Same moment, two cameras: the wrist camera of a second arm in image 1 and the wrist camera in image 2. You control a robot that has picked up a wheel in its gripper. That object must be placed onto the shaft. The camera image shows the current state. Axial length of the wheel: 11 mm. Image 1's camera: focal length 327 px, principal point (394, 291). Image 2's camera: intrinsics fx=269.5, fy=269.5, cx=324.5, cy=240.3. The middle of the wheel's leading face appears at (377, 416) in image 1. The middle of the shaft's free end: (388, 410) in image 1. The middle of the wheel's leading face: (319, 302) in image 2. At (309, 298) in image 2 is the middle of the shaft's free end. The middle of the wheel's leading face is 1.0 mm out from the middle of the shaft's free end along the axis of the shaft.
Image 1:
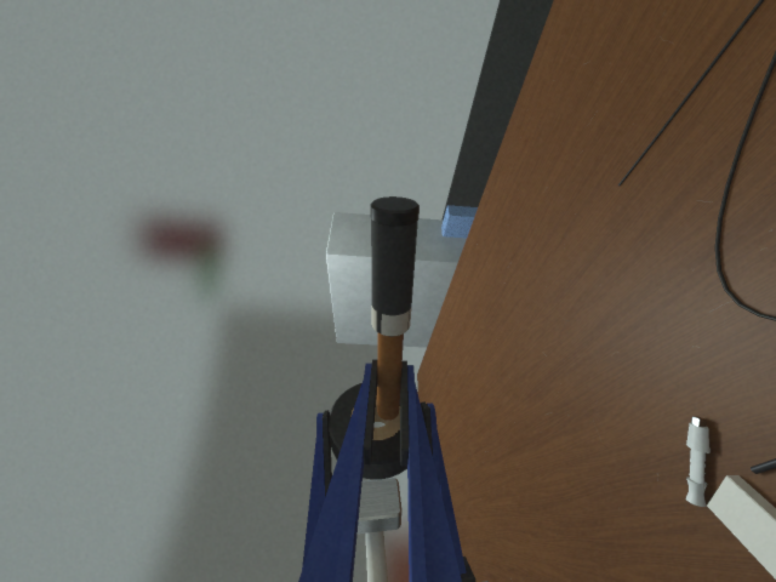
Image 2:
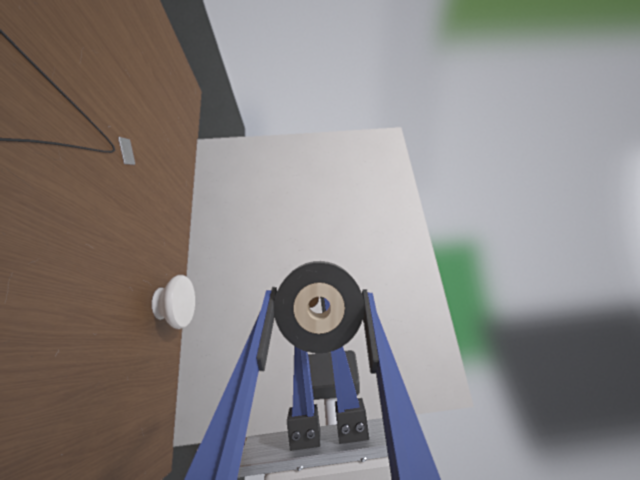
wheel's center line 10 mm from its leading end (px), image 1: (377, 430)
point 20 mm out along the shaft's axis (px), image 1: (387, 439)
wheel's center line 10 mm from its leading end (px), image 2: (319, 307)
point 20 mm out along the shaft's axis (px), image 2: (307, 309)
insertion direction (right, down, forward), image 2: [-0.01, -0.01, 1.00]
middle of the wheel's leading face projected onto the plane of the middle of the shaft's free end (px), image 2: (319, 301)
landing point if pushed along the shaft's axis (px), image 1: (377, 414)
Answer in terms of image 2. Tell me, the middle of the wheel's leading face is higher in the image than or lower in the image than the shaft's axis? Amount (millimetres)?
lower, 1.5 mm
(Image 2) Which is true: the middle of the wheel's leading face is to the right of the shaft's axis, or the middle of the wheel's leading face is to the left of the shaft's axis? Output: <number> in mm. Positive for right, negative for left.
4.7
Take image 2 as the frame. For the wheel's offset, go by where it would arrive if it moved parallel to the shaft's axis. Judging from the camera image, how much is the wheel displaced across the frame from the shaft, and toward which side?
4.7 mm toward the right
